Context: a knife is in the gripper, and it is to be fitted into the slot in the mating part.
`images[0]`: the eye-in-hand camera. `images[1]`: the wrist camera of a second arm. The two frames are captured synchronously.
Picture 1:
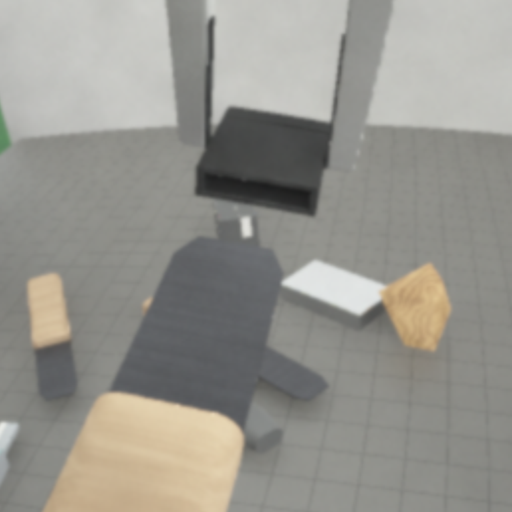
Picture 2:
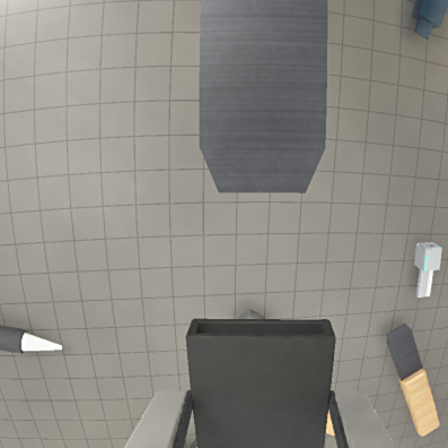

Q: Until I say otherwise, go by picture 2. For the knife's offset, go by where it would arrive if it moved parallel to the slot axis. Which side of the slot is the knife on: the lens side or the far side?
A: the lens side
